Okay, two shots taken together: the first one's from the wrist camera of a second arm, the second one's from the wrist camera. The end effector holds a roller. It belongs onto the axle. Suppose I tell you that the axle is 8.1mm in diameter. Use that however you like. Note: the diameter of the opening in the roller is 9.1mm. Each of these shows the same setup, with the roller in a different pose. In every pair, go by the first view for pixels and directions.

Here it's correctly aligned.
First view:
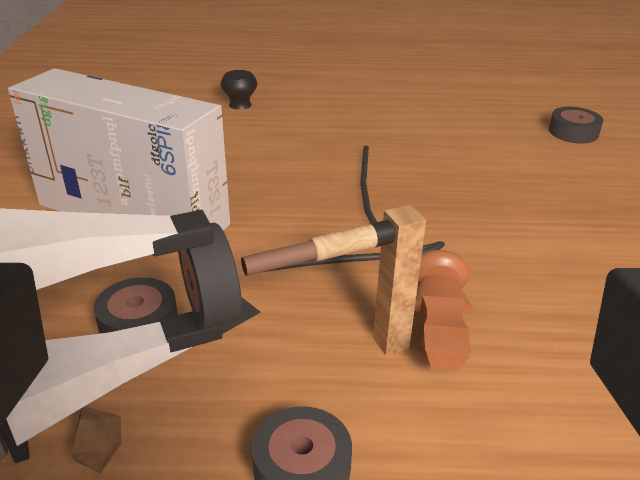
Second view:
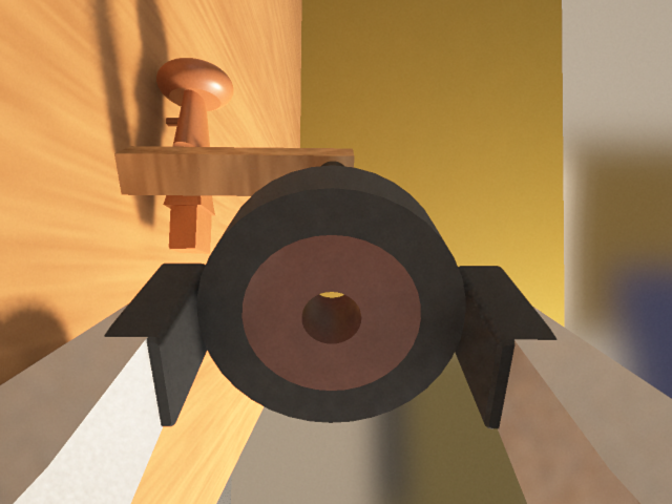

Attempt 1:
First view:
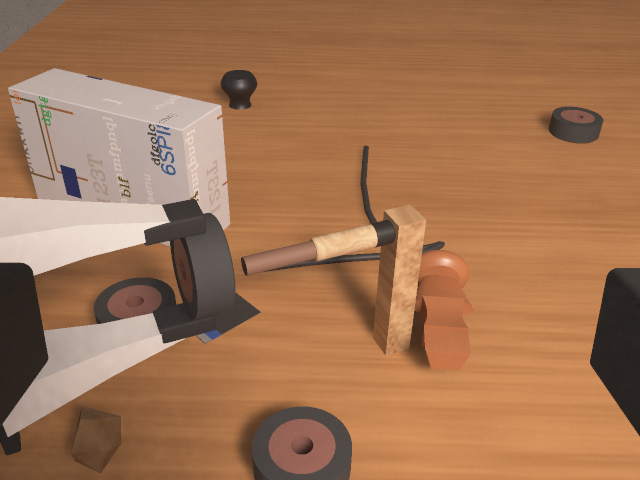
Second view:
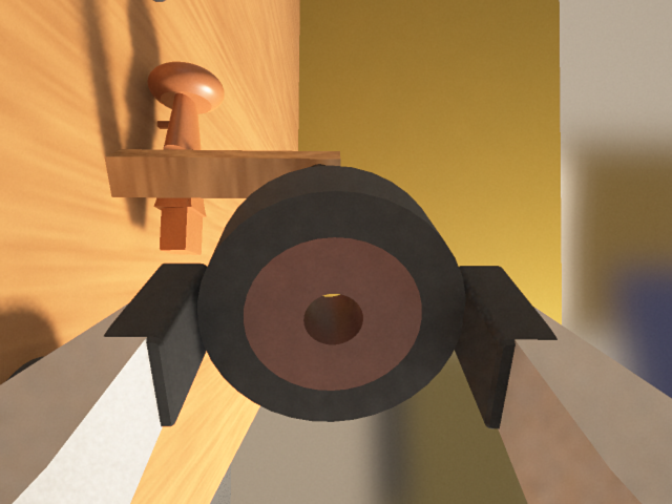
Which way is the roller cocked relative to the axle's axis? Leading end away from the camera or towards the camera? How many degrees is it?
away, 3°
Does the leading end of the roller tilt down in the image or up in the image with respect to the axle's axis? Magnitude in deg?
down, 2°
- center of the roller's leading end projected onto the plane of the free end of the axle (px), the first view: [242, 256]

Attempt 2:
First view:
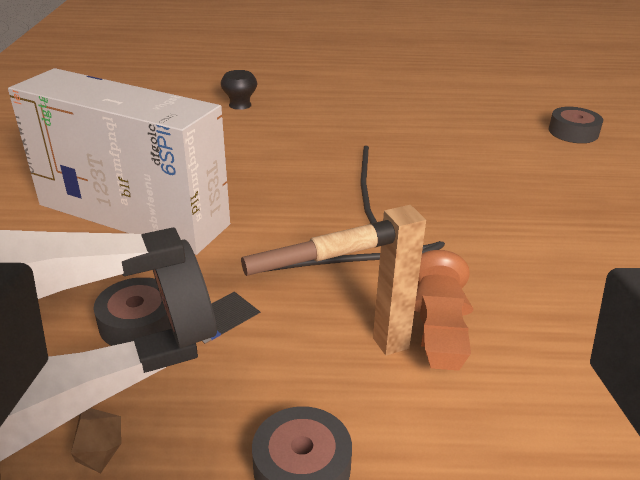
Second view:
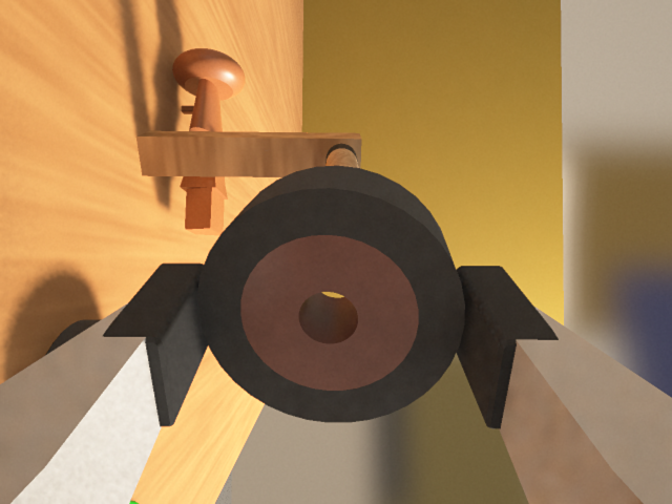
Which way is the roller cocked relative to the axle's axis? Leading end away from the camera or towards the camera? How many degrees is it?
towards, 3°
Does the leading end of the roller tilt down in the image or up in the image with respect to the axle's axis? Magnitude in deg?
up, 4°
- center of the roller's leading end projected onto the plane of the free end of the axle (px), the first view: [247, 275]

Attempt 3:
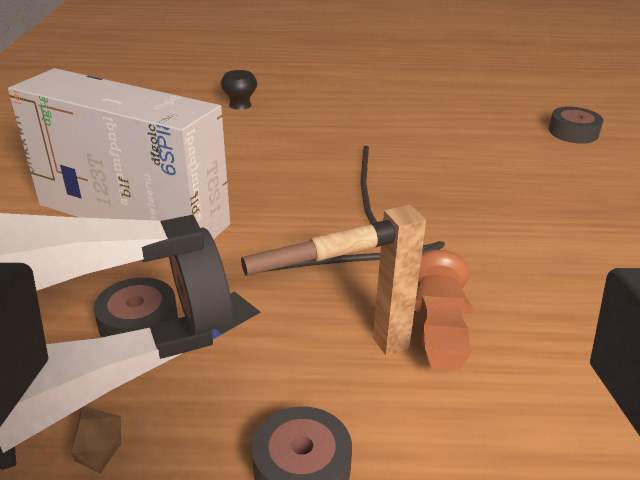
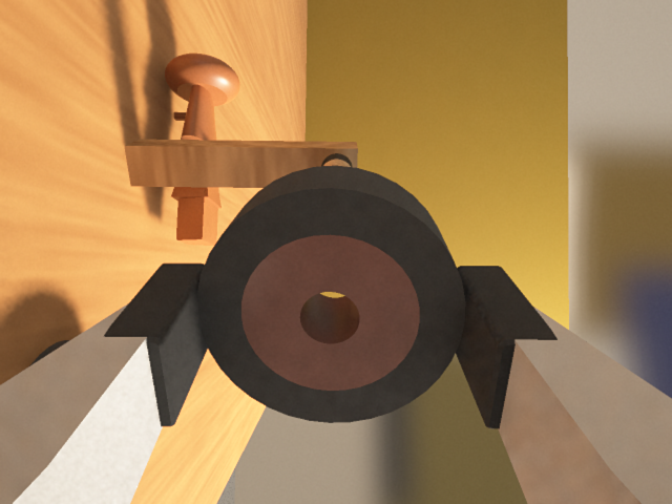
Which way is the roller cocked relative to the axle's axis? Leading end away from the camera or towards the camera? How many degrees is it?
towards, 1°
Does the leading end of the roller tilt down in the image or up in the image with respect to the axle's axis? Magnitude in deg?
up, 2°
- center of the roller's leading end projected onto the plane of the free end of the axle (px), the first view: [245, 268]
